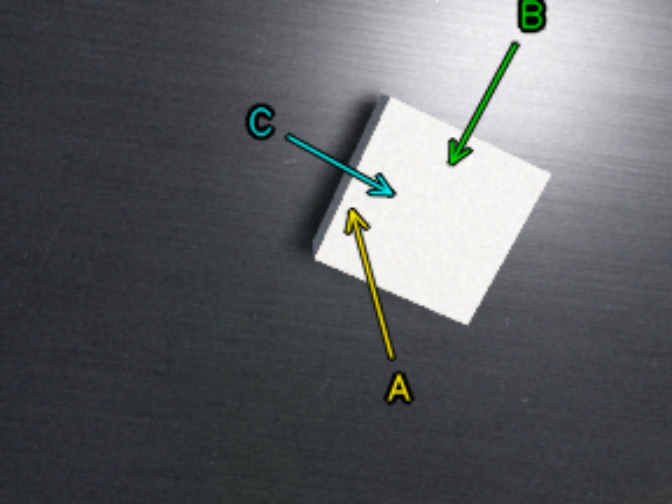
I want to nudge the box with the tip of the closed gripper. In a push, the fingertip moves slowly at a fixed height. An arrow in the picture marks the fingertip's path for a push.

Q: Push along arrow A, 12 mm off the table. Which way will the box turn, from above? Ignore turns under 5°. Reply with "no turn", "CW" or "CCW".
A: CW
